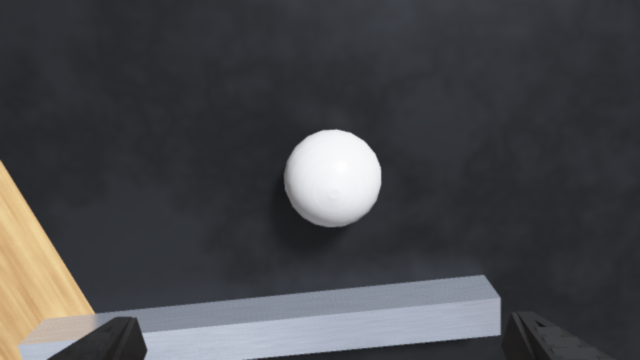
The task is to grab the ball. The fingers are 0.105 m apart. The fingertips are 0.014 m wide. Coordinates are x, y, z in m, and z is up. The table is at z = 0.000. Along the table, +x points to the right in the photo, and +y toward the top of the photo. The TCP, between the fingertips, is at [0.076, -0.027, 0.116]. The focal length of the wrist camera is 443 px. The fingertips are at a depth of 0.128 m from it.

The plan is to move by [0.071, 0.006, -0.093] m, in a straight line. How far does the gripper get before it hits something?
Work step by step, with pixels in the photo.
Path of the gripper's tip: [323, 331] to [467, 204]
Height above the table: 0.116 m to 0.023 m
After 0.093 m, a finger hits the ball at [329, 210].
Answer: About 0.093 m
